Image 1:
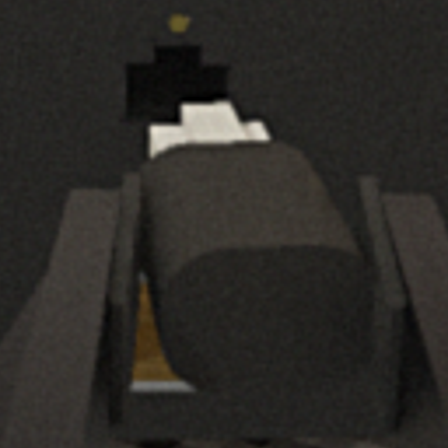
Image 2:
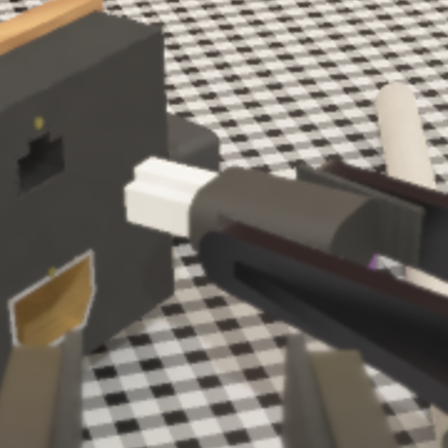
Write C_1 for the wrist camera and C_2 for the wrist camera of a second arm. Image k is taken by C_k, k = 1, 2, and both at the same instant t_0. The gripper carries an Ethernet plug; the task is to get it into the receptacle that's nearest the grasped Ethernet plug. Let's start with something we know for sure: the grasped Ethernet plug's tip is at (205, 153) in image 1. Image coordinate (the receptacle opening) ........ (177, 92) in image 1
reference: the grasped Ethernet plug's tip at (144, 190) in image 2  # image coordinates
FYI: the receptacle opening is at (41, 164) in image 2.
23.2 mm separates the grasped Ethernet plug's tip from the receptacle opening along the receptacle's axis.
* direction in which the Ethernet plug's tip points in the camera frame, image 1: [-0.11, -0.29, 0.95]
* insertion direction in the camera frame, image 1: [-0.05, -0.32, 0.95]
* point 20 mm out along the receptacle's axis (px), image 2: (123, 193)
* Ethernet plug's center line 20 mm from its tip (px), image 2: (239, 215)
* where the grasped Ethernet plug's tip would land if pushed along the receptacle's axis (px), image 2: (48, 158)
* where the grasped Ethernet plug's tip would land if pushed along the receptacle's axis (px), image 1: (194, 87)
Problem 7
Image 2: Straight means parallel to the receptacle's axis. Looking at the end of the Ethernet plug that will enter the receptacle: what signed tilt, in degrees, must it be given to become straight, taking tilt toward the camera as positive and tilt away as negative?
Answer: -2°
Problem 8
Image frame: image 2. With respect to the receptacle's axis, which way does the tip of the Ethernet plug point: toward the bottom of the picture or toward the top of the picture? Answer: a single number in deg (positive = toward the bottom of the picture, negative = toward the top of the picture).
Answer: 3
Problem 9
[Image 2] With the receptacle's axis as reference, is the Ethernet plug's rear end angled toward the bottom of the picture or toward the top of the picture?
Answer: up
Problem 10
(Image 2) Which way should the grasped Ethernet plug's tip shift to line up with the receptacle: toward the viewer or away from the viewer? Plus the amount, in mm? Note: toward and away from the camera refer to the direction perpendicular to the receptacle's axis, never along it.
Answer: 1.3 mm toward
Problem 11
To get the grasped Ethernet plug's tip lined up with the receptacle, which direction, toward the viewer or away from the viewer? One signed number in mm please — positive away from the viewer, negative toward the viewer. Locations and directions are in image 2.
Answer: -1.3
